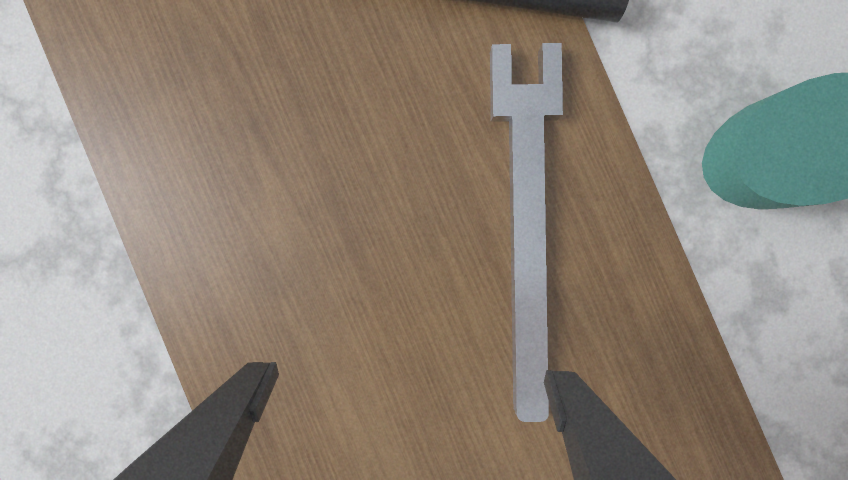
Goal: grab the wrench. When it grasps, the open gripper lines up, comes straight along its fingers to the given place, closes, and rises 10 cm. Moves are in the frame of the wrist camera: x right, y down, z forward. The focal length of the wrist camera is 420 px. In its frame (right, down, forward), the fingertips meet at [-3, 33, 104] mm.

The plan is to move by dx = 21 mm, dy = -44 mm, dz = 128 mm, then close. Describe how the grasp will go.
A finger hits the wrench on the way in.

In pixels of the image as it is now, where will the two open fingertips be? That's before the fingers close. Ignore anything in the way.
[395, 217] and [515, 220]
